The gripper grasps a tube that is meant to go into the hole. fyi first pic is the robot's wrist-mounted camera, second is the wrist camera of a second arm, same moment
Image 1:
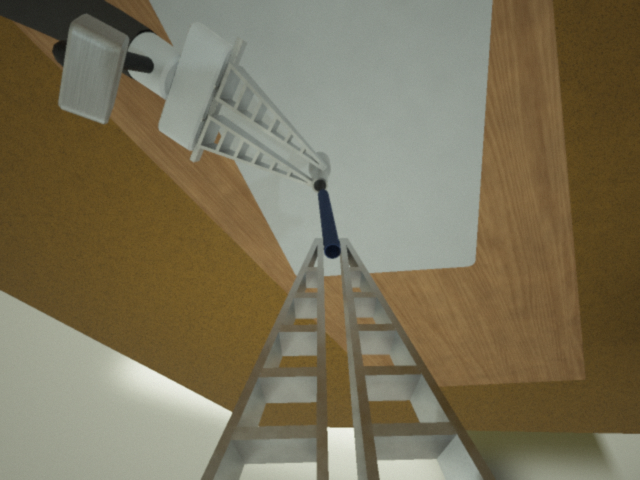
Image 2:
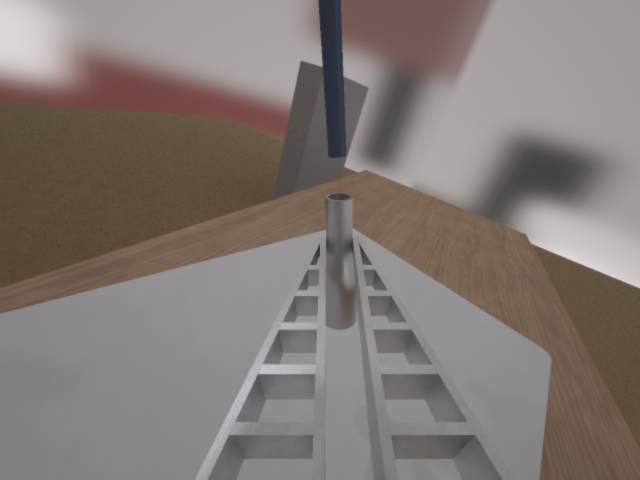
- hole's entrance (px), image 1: (319, 185)
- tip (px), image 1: (323, 194)
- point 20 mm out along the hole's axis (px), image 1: (320, 192)
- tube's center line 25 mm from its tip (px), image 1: (324, 204)
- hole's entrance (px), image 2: (339, 196)
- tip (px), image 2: (337, 156)
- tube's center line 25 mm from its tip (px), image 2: (334, 106)
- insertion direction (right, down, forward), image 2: [0.02, 0.90, 0.44]
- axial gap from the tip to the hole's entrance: 22.3 mm
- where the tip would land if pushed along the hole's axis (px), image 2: (337, 195)
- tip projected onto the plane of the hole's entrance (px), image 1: (322, 186)

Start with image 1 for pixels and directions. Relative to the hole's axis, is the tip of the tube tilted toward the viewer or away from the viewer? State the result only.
away

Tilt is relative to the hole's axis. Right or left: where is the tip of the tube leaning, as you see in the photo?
left

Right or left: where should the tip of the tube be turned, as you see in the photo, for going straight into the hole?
right

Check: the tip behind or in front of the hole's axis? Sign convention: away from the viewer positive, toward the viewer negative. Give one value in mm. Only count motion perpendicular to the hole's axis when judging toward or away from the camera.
0.8

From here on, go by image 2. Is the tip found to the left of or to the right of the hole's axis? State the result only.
left

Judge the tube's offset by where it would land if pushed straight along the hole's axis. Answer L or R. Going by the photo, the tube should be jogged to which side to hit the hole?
R
